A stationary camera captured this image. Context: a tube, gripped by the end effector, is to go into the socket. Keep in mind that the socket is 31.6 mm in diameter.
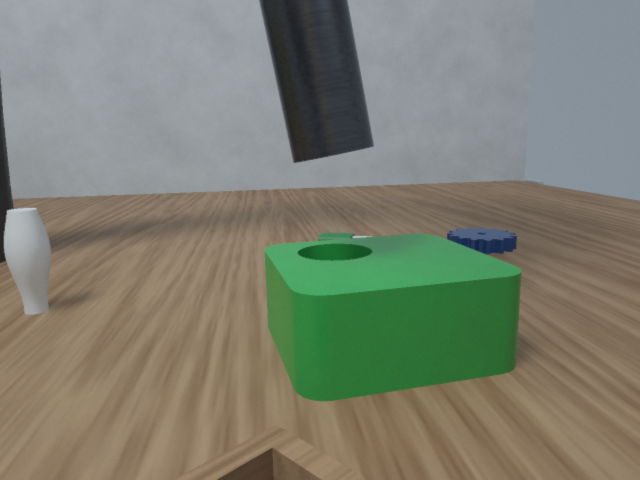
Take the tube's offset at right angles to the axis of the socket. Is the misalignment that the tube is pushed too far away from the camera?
No
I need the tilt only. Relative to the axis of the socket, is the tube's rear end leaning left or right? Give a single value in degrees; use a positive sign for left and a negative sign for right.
10
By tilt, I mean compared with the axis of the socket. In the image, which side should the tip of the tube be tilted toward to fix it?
Left
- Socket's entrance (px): (334, 251)
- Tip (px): (333, 154)
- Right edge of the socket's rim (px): (372, 250)
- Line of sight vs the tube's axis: 89°
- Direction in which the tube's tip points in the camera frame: [0.20, 0.96, 0.18]
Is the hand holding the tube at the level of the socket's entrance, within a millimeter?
No
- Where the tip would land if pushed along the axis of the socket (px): (335, 258)
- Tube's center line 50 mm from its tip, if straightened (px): (330, 14)
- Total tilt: 10°
